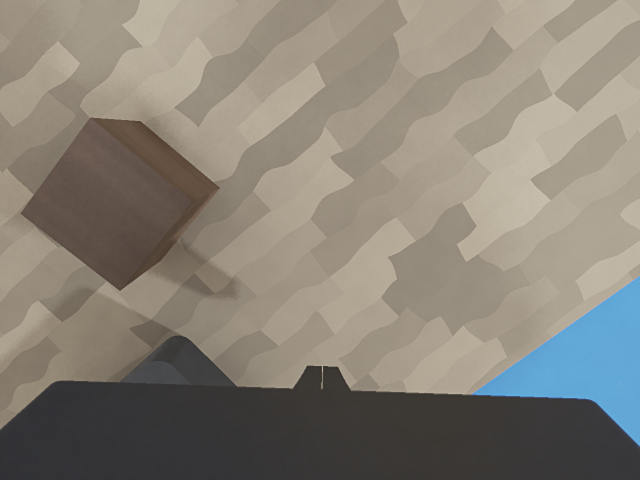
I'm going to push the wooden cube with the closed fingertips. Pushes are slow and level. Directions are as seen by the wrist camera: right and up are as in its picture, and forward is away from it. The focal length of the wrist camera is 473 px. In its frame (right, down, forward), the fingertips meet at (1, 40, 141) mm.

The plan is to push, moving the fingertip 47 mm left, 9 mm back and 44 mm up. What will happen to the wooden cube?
It slides along with almost no turn.
